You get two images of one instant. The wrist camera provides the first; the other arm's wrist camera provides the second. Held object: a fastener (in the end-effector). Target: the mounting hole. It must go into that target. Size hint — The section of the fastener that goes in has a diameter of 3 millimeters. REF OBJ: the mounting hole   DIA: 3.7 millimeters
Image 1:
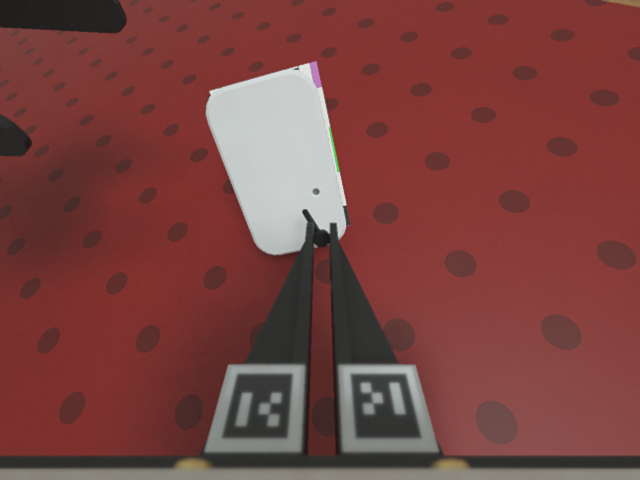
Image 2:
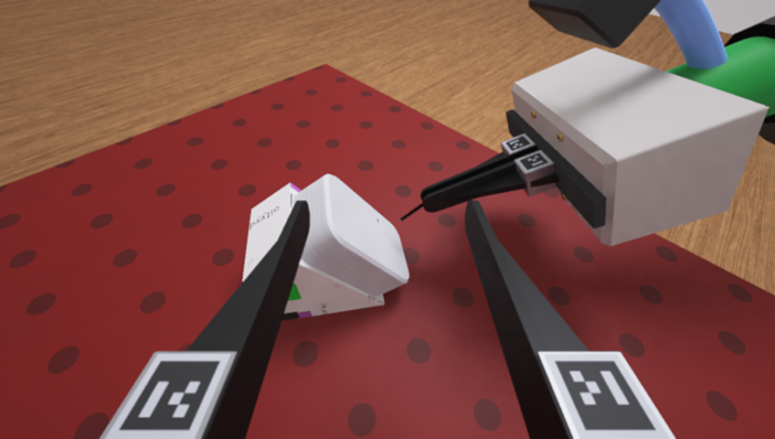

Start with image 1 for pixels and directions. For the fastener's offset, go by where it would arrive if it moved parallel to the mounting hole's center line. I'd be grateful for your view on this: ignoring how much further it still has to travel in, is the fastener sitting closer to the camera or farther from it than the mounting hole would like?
farther

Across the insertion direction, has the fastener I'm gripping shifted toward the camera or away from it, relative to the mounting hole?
It has shifted away from the camera.

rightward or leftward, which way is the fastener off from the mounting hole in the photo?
leftward

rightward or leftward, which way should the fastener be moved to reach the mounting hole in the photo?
rightward

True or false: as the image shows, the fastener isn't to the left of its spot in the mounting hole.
False

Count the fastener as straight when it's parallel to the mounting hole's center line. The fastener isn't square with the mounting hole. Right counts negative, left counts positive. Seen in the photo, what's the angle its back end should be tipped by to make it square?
19.3°

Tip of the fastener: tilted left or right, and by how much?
Left by 19.3°

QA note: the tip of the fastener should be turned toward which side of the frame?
Right

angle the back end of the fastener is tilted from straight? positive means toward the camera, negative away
-3.9°

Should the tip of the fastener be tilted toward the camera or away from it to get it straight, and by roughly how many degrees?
Away from the camera, 3.9°

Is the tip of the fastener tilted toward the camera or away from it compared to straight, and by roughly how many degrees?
Toward the camera, 3.9°
